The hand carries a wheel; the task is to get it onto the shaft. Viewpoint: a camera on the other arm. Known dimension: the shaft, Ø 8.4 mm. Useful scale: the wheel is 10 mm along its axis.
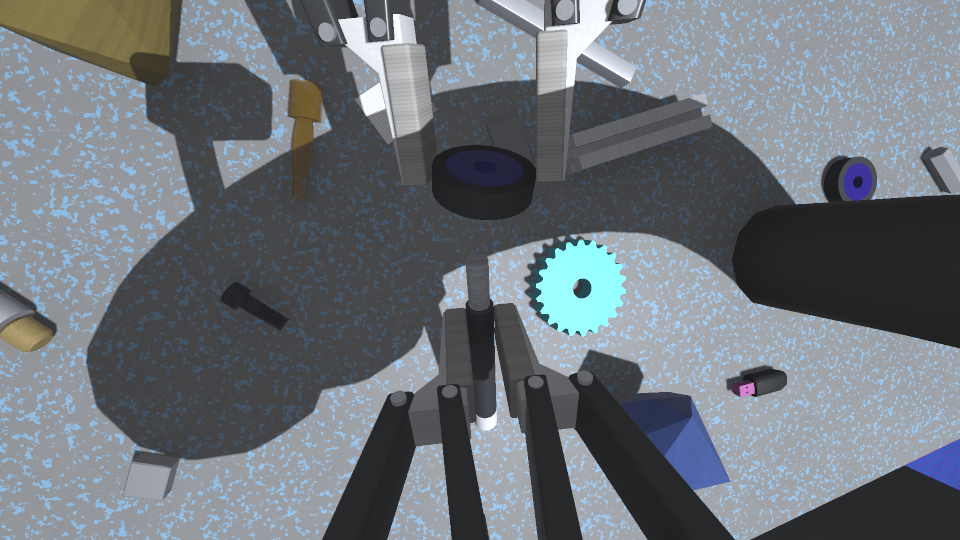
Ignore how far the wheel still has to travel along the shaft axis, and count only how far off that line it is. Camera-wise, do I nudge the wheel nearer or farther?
nearer
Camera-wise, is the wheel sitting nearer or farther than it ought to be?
farther
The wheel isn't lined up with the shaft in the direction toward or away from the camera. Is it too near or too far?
Too far
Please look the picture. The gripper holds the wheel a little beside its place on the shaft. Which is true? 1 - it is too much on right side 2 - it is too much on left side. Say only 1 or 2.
1
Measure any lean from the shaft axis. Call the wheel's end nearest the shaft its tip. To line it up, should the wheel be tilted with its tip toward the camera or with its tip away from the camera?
Tilt it 5° with its tip toward the camera.
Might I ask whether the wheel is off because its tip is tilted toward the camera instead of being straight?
No
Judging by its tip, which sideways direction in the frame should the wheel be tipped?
Right
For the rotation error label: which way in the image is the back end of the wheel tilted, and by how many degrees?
Right, 7°
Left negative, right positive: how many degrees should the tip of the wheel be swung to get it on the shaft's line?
7°
